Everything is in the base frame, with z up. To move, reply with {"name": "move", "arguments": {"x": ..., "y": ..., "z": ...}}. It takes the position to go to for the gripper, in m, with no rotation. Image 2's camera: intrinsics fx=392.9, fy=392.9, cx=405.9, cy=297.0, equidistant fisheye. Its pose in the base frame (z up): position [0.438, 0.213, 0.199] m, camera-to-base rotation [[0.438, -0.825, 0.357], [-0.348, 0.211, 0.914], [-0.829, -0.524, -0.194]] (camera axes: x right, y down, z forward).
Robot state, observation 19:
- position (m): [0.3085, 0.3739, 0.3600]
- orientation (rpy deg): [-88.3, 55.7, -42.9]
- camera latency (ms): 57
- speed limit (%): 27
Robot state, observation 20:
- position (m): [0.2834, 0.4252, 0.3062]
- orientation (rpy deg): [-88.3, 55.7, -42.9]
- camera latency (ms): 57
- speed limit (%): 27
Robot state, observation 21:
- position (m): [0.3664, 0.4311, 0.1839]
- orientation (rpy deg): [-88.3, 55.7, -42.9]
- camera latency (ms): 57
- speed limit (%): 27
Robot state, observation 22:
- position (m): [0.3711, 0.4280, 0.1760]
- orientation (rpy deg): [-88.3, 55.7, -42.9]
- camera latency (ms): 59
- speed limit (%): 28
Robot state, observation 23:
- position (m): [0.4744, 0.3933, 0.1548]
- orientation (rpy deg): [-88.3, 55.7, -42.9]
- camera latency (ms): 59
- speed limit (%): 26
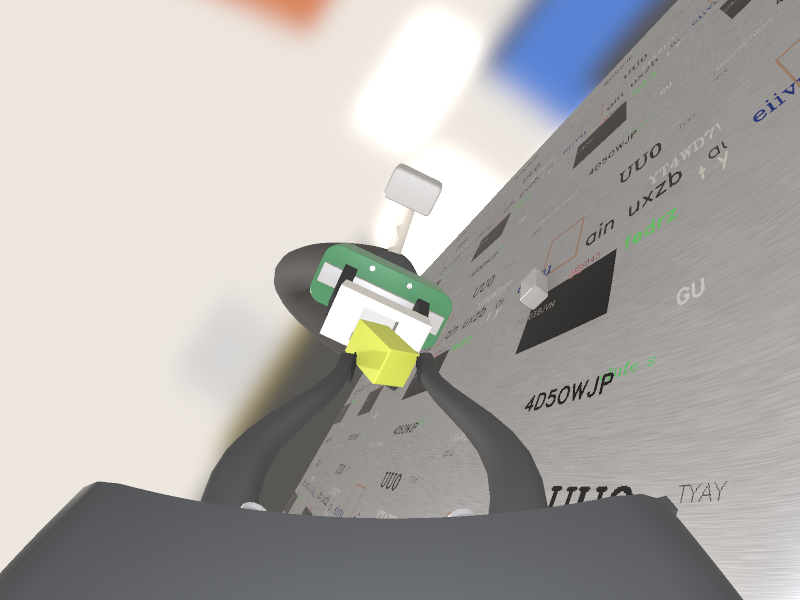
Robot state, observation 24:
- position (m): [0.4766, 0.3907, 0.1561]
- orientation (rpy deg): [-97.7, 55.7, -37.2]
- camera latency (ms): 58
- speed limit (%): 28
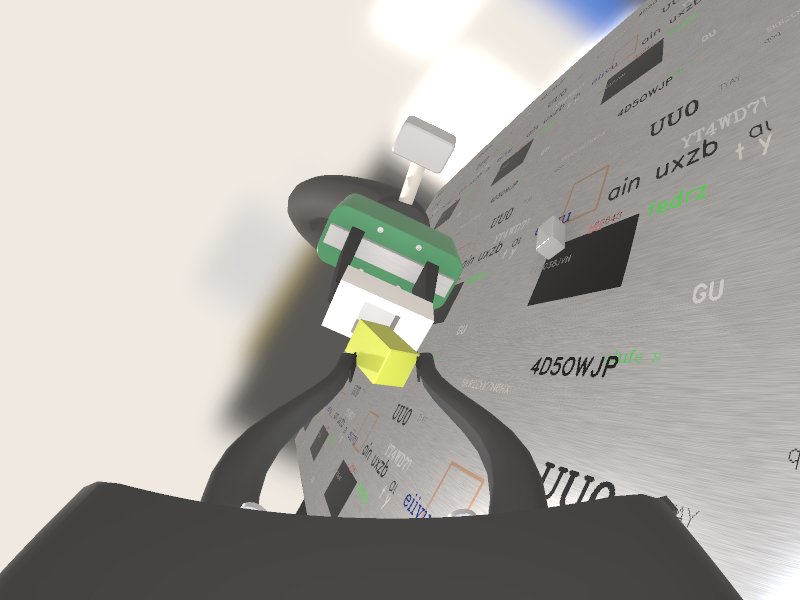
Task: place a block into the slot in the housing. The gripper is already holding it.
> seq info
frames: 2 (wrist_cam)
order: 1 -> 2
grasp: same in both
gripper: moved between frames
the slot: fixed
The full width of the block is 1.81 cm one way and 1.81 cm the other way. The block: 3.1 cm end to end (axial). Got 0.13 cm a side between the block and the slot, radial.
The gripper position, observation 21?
[0.3664, 0.4311, 0.1839]
